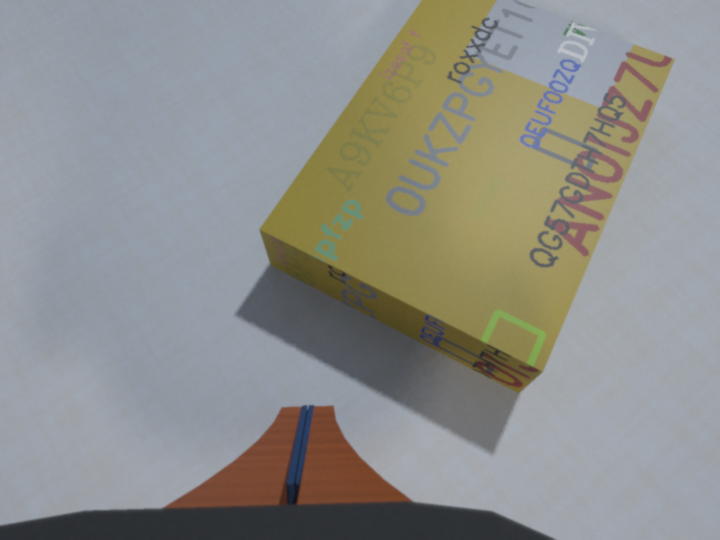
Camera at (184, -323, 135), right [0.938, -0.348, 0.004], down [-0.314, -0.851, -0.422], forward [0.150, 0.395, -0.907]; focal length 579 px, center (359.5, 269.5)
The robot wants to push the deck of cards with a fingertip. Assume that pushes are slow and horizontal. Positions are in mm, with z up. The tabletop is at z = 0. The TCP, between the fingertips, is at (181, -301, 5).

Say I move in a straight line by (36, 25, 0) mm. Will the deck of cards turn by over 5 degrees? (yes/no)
no

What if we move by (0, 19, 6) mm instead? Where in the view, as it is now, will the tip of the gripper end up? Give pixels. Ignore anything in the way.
(280, 351)

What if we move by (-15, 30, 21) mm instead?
(183, 306)

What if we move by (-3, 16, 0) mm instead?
(273, 376)
